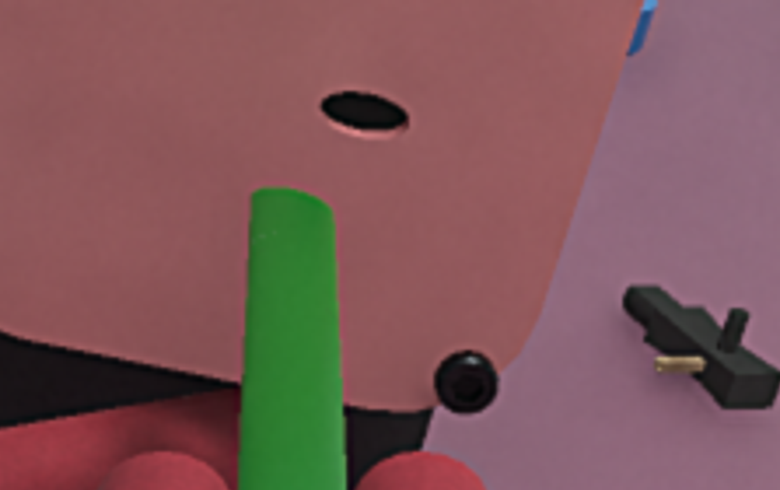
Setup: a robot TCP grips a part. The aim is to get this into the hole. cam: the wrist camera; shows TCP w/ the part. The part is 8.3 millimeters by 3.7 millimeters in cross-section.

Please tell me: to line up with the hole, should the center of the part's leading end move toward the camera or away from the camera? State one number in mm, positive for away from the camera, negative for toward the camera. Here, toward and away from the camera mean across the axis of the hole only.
-2.9

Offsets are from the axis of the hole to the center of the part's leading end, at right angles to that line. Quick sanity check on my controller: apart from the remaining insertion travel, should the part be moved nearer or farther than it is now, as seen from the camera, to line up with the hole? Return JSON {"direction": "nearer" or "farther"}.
{"direction": "nearer"}

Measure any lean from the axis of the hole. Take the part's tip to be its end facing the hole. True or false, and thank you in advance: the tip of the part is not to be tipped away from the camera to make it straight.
True

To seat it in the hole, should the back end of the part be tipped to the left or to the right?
right

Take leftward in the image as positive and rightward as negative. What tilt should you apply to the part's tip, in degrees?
4.6°
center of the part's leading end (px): (292, 207)
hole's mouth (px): (364, 115)
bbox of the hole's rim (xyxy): [319, 91, 409, 139]
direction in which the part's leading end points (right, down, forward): [0.00, -0.27, 0.96]
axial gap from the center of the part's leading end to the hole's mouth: 10.2 mm
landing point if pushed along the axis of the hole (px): (283, 164)
